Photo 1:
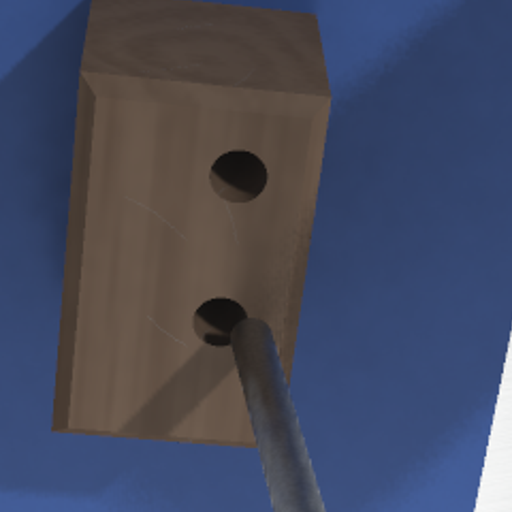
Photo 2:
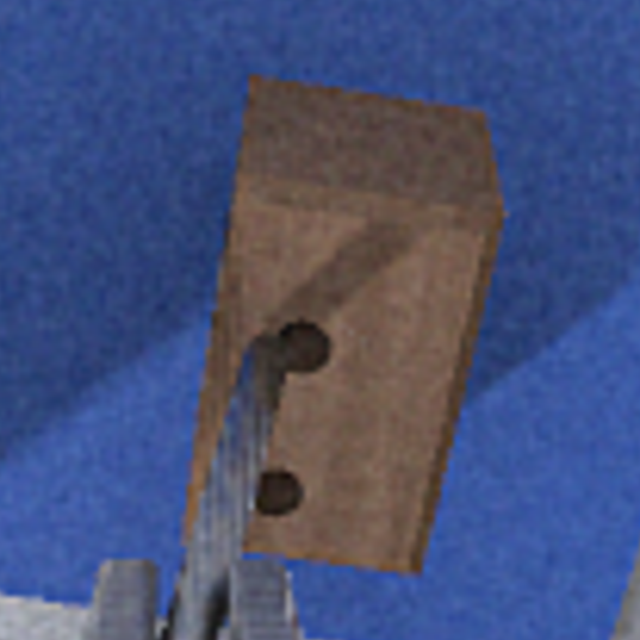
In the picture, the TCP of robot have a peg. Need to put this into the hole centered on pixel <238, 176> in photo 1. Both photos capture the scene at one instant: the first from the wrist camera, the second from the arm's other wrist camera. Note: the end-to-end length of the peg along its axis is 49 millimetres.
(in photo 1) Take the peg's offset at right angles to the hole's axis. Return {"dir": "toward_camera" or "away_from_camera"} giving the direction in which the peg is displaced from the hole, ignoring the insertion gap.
{"dir": "away_from_camera"}
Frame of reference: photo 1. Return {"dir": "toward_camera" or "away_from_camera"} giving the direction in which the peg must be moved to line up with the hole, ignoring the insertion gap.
{"dir": "toward_camera"}
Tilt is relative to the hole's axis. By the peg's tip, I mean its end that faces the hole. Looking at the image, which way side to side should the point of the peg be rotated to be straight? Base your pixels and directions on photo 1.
Right
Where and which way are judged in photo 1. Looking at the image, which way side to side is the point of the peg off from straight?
Left
